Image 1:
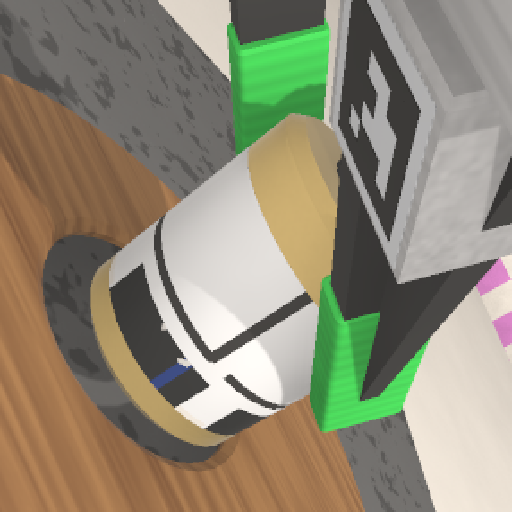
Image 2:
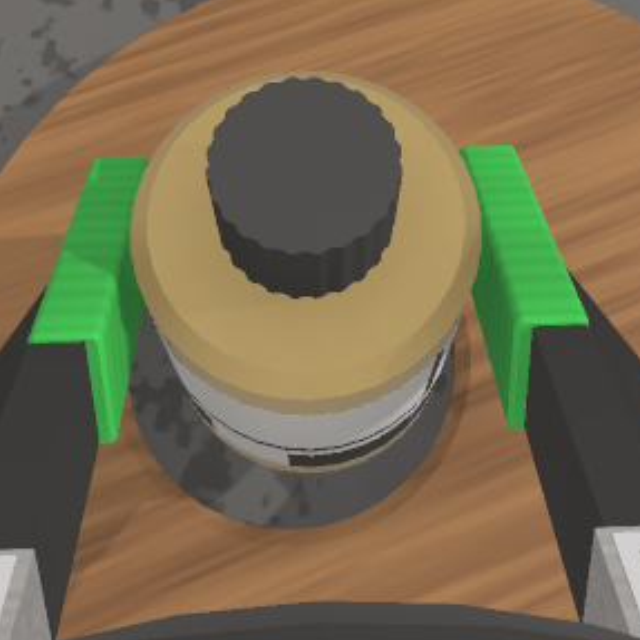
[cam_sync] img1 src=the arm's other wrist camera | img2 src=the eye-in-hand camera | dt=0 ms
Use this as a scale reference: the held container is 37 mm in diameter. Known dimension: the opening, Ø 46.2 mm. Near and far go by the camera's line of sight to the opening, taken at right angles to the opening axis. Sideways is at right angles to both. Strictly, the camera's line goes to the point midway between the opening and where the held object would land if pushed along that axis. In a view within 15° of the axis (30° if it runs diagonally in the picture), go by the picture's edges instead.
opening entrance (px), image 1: [152, 341]
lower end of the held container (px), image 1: [162, 356]
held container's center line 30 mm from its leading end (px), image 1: [299, 264]
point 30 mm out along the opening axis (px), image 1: [288, 247]
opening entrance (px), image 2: [290, 347]
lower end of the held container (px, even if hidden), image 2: [309, 335]
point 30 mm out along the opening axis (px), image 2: [284, 272]
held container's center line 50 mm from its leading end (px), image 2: [304, 183]
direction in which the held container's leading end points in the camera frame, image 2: [0.00, 0.53, 0.85]
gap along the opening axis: 0.1 mm
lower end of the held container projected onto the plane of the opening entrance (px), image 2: [309, 335]
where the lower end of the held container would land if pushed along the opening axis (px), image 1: [161, 356]

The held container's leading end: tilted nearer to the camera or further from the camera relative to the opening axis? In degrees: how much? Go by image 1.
0°
